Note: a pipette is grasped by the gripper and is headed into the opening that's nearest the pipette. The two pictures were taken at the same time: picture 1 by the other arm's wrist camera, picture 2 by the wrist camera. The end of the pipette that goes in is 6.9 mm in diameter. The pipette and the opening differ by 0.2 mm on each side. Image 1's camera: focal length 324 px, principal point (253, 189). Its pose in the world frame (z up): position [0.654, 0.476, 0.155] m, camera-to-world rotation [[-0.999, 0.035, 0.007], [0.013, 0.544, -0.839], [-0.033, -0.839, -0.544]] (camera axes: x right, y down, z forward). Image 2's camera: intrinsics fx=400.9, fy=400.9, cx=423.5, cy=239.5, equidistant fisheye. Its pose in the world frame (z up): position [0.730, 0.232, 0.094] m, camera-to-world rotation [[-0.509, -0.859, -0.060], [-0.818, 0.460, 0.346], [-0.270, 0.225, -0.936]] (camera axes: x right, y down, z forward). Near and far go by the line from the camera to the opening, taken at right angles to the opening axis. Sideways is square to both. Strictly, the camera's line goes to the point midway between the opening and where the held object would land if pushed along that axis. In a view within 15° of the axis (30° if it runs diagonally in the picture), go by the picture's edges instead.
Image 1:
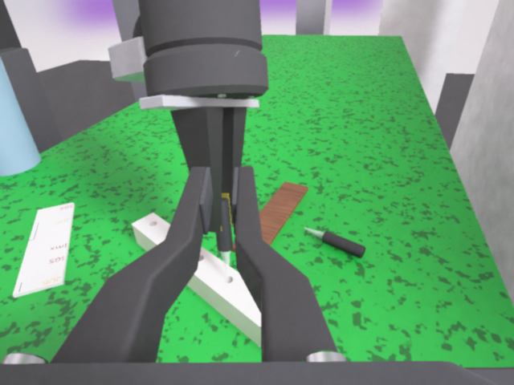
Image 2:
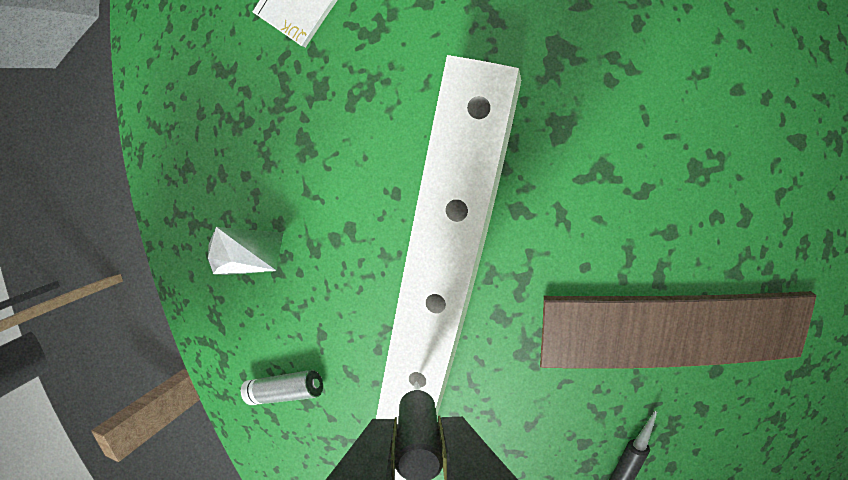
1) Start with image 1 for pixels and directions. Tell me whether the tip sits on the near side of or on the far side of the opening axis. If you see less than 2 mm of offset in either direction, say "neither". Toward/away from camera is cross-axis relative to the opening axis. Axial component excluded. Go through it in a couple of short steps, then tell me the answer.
Image 1: tip at (227, 275), opening at (228, 279)
Image 2: tip at (416, 383), opening at (417, 380)
Let g be the gap along the axis, d the offset away from image 1's camera, and s the offset to the right in image 1
s ≈ -0.1 mm
In image 1 it looks 2.7 mm out along the axis: 0.67 g + 0.74 d = 2.7
In image 2 it looks 1.3 mm out along the axis: 0.6 g - 0.71 d + 0.36 s = 1.3
Solving: g = 3.2 mm, d = 0.8 mm
Answer: neither

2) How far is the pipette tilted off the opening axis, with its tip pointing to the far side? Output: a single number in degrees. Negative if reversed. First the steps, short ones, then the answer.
Tip at (227, 275)
30 mm back along its center line: (224, 237)
If it were straight, that would be at (224, 245)
The difference has a component of 10.5 px to the far side
At about 0.95 px/mm, that's 10.5 / 0.95 = 11.1 mm
Its back end leans asin(11.1 / 30) = 22° that way, so its tip points to the near side
Answer: -22

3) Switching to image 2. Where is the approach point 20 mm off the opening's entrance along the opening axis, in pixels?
(400, 410)

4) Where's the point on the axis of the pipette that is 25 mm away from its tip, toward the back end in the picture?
(417, 410)

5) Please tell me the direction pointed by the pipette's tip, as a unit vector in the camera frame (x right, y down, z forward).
[-0.03, -0.01, 1.00]

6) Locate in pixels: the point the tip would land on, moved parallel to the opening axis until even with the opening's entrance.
(418, 379)

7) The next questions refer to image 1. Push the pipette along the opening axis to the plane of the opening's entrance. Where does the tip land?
(228, 278)
